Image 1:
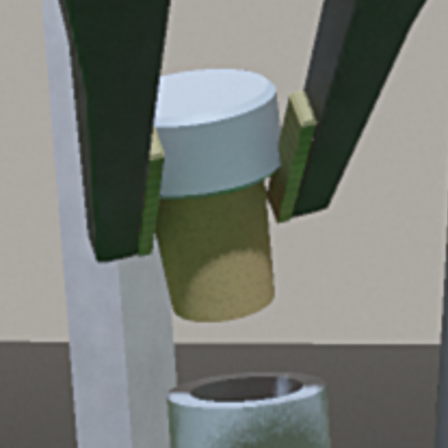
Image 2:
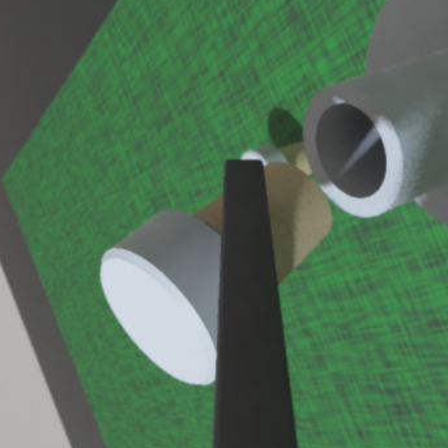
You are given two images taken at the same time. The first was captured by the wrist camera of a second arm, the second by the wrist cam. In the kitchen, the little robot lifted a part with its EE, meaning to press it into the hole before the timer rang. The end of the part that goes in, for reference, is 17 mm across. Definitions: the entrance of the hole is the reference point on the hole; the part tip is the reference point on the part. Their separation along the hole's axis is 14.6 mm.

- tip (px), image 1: (223, 300)
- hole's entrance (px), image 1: (246, 389)
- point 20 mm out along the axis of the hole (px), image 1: (238, 260)
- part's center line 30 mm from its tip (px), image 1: (194, 109)
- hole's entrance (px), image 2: (349, 151)
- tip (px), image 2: (293, 201)
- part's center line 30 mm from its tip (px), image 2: (164, 311)
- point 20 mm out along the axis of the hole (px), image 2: (260, 184)
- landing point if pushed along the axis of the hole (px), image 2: (356, 176)
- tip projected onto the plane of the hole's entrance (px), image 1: (230, 395)

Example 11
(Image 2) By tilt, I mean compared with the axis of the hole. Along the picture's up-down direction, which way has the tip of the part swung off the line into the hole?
Upward

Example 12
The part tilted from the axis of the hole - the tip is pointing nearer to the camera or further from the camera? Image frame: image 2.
further

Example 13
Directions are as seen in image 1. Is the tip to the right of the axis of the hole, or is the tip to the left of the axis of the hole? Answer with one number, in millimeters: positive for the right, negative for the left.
-2.6

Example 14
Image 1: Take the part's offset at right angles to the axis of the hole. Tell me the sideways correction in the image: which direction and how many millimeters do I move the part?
Right, 2.6 mm
